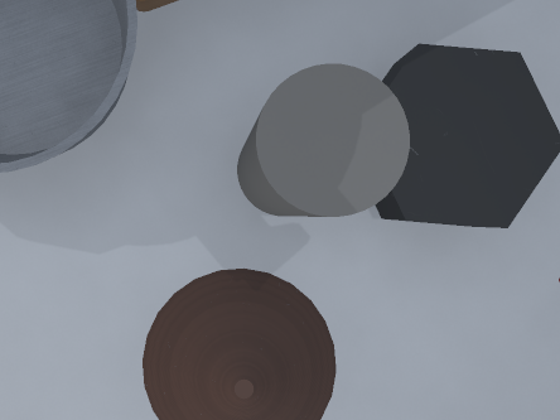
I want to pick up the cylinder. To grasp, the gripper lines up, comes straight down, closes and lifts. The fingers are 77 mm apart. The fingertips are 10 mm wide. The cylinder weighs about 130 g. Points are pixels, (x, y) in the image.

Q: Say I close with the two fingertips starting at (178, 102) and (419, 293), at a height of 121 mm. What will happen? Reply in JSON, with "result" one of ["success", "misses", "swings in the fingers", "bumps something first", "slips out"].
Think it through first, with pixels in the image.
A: Way in: clear.
Between the pads: nothing. They close 3 mm short of it.
Answer: {"result": "misses"}
